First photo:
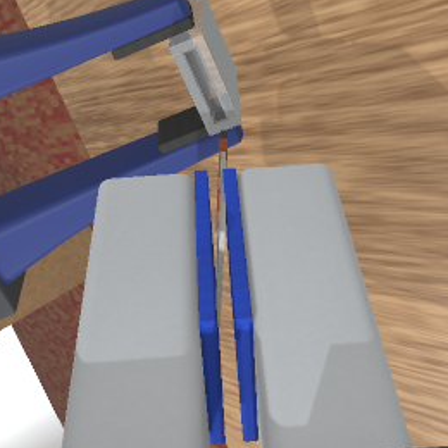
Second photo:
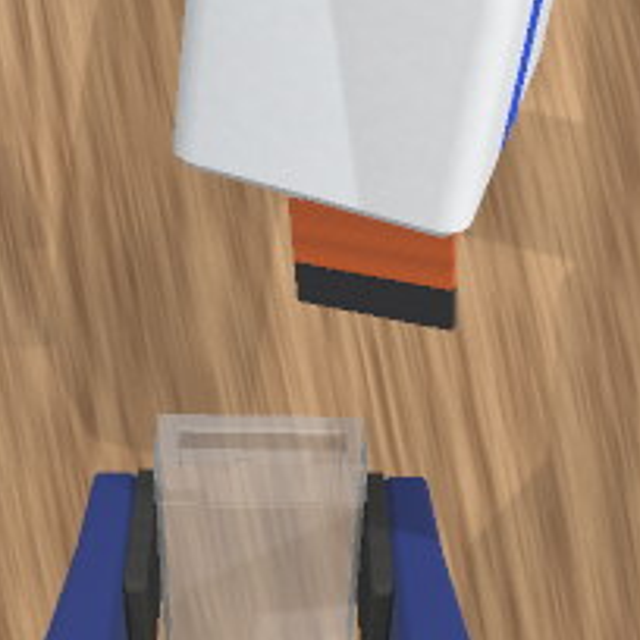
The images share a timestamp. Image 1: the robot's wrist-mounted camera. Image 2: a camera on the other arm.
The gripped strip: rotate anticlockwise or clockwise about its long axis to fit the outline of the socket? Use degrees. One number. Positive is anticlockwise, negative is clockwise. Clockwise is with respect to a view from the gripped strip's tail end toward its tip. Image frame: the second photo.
25
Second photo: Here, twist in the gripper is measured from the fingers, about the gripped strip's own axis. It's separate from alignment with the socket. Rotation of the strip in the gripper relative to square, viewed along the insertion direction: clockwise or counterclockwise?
Clockwise
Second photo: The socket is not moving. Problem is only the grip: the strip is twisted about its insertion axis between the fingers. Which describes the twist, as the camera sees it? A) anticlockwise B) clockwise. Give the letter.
B
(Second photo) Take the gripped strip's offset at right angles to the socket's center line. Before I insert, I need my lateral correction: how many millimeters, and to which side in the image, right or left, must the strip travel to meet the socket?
9.3 mm, left
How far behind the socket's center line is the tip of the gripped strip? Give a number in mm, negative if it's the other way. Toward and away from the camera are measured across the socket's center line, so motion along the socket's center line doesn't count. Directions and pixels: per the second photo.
-0.5
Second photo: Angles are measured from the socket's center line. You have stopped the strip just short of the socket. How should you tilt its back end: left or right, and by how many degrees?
Right, 6°
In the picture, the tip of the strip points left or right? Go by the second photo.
right
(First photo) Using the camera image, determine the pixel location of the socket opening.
(205, 86)
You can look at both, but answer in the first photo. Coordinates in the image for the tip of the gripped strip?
(222, 168)
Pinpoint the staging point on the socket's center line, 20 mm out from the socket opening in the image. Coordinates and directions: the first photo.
(206, 133)
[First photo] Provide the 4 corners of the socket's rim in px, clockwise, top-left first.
(184, 53), (195, 49), (226, 118), (215, 122)
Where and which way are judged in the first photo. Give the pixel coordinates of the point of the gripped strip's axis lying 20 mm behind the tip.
(221, 218)
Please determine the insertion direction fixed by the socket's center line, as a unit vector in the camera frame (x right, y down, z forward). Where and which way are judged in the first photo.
[-0.03, -0.41, 0.91]
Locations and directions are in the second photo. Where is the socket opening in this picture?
(261, 438)
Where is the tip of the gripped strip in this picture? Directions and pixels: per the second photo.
(375, 312)
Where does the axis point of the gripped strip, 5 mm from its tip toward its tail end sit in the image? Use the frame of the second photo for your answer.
(373, 261)
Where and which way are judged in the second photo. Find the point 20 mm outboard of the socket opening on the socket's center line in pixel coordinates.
(263, 252)
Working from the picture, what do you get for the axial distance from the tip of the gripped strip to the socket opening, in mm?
14.9
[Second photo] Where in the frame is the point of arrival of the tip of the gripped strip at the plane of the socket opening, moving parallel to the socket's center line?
(364, 447)
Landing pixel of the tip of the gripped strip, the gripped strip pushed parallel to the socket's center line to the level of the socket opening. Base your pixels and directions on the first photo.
(220, 131)
